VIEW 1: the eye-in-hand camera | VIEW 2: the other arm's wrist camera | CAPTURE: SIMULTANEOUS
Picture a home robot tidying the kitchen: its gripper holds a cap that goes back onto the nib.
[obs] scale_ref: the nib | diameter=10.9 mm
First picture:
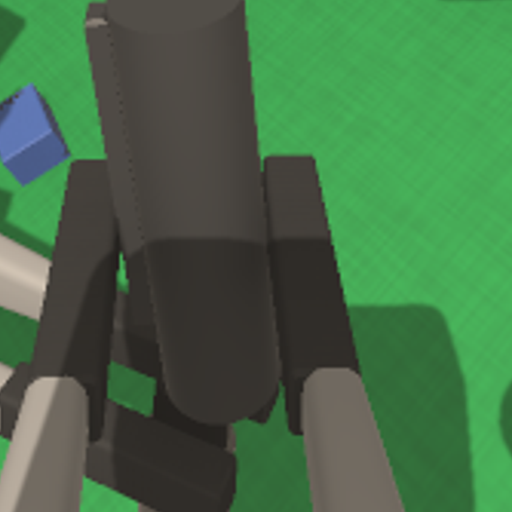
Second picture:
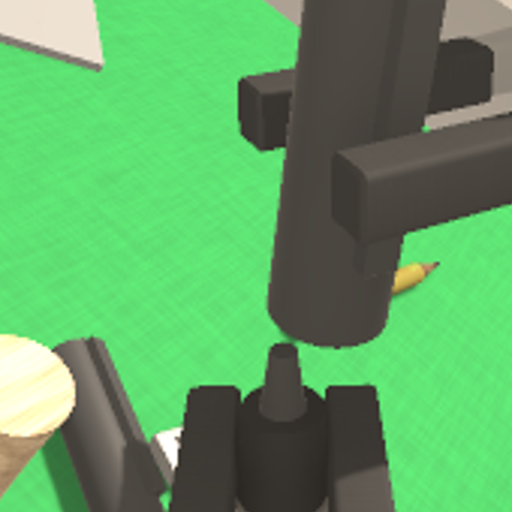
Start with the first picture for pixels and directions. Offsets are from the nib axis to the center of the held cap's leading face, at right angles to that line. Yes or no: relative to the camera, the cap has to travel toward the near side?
No
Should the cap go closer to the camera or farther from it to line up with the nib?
Farther
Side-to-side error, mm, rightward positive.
3.9 mm
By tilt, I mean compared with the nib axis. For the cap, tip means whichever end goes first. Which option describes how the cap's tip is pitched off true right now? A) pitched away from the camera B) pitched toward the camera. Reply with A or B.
A
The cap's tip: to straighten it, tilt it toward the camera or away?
Toward, by 3°.
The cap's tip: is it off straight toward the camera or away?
Away, by 3°.
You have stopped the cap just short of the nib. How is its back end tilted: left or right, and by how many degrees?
Left, 8°
